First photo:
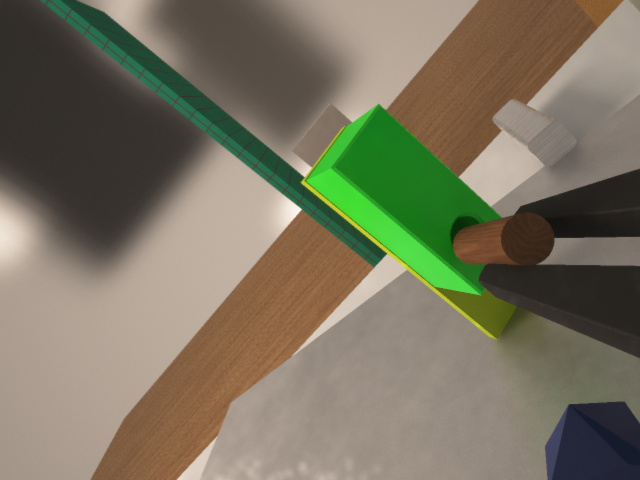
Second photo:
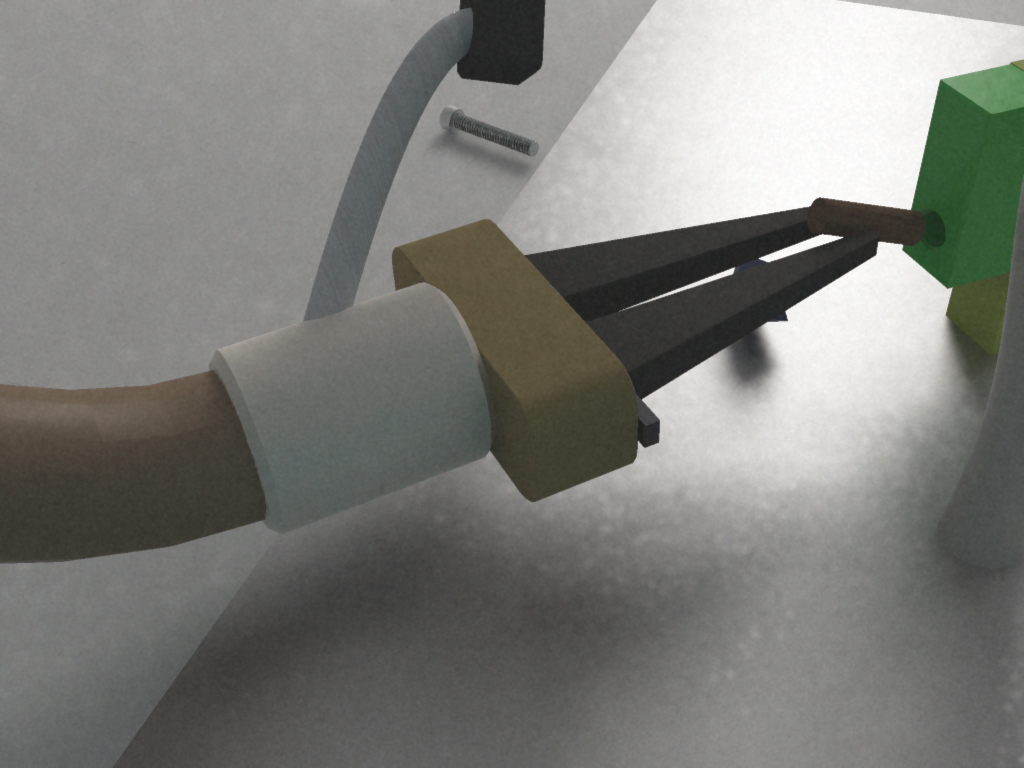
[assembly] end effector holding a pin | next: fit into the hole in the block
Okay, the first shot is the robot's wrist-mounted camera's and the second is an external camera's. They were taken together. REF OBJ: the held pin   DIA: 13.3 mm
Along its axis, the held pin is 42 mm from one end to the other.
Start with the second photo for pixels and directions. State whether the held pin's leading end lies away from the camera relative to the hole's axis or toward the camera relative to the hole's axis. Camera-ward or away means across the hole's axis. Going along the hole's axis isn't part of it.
away
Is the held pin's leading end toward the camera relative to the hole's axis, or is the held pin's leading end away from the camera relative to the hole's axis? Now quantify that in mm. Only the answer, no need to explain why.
3.6 mm away
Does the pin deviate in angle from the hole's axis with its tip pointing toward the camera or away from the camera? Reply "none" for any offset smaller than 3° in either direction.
away
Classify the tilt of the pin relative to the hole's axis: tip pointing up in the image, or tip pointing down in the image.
down
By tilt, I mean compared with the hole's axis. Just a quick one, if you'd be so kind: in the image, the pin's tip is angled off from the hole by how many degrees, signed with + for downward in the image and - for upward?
+18°
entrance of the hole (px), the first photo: (469, 234)
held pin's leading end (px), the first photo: (472, 245)
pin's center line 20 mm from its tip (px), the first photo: (494, 242)
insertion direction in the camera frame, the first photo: [-0.29, 0.00, 0.96]
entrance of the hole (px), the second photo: (931, 230)
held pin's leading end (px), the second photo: (913, 228)
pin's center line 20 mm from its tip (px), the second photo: (869, 222)
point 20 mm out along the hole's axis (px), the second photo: (886, 241)
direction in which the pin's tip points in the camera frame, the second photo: [0.93, 0.07, 0.35]
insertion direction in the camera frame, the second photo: [0.92, -0.25, 0.29]
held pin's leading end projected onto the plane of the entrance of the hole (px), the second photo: (924, 225)
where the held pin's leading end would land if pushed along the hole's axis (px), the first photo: (464, 245)
